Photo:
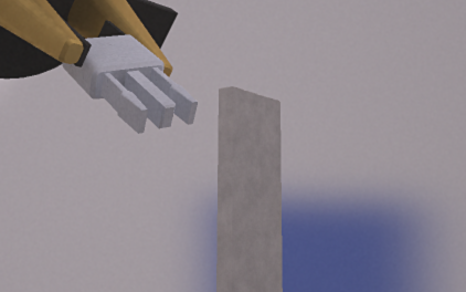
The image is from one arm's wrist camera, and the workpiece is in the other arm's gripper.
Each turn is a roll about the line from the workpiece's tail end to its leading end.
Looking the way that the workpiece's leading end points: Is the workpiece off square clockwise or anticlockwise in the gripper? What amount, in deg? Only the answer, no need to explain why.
clockwise, 19.0°
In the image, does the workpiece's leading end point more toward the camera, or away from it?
toward
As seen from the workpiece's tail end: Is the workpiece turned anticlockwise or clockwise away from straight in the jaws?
clockwise
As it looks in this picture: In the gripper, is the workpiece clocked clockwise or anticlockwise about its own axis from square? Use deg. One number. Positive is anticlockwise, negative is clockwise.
19.0
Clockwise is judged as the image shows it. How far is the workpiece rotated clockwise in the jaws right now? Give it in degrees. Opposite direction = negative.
-19.0
